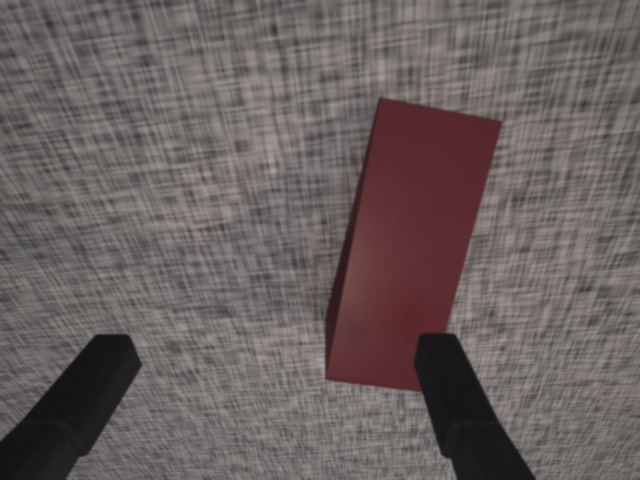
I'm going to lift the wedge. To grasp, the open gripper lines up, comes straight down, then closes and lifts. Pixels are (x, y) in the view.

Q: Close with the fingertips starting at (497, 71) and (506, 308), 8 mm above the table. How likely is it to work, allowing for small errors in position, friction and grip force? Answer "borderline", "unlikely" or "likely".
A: unlikely
